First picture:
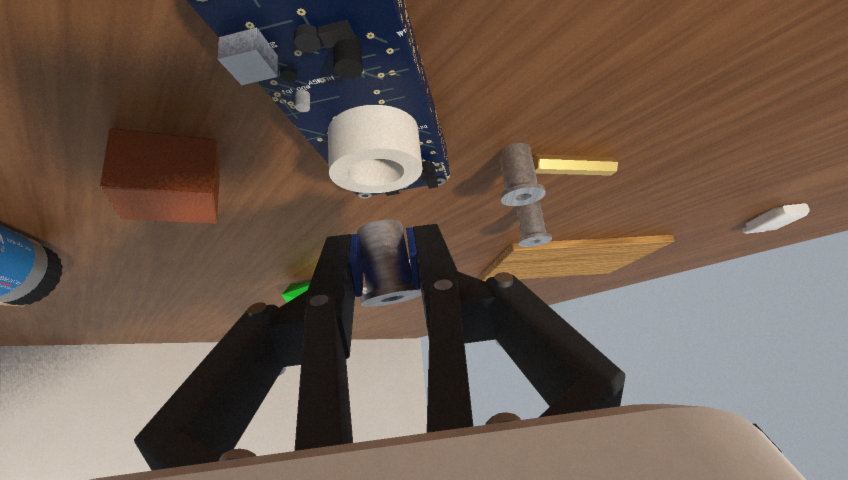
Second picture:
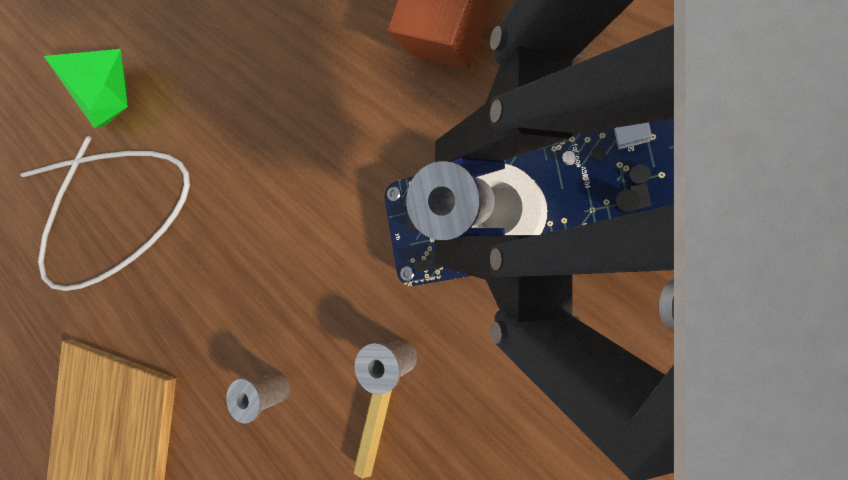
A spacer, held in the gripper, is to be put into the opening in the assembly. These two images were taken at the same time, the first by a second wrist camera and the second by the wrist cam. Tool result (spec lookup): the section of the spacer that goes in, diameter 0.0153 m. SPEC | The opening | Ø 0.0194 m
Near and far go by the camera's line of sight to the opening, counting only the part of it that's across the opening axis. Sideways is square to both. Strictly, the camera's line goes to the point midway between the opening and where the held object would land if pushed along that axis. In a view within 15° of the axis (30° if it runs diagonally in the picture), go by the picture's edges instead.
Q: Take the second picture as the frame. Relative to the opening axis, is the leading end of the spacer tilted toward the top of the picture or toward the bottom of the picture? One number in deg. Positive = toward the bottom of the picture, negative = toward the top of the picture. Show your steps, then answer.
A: Leading end at [470, 201]
20 mm back along its center line: [447, 201]
If it were straight, that would be at [449, 193]
The difference has a component of 8.3 px toward the bottom of the picture
At about 3.71 px/mm, that's 8.3 / 3.71 = 2.2 mm
Its back end leans asin(2.2 / 20) = 6° that way, so its leading end points toward the top of the picture
Final answer: -6

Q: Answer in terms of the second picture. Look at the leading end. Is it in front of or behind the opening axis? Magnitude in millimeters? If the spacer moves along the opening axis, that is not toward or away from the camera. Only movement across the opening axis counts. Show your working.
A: The second picture: leading end at [470, 201], opening at [494, 208]
The first picture: leading end at [379, 228], opening at [376, 173]
Let g be the gap along the axis, d the offset away from the second picture's camera, and s the offset downward in the second picture
s ≈ 0.8 mm
In the second picture it looks 7.7 mm out along the axis: 0.25 g + 0.97 d - 0.01 s = 7.7
In the first picture it looks 18.4 mm out along the axis: 0.88 g + 0.44 d + 0.15 s = 18.4
Solving: g = 19.3 mm, d = 3.0 mm
Final answer: 3.0 mm behind
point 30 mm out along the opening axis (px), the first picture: [382, 256]
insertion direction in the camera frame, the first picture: [-0.10, -0.94, 0.32]
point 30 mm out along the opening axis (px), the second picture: [470, 198]
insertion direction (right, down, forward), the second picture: [0.39, 0.03, 0.92]
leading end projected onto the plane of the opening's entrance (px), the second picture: [486, 207]
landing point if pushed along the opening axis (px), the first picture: [375, 177]
